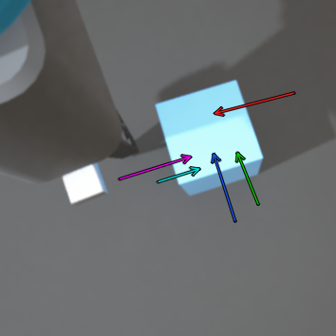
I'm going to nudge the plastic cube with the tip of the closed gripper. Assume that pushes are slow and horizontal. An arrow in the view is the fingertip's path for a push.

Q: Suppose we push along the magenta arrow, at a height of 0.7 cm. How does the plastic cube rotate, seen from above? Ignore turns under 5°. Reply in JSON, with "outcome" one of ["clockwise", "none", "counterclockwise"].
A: {"outcome": "none"}
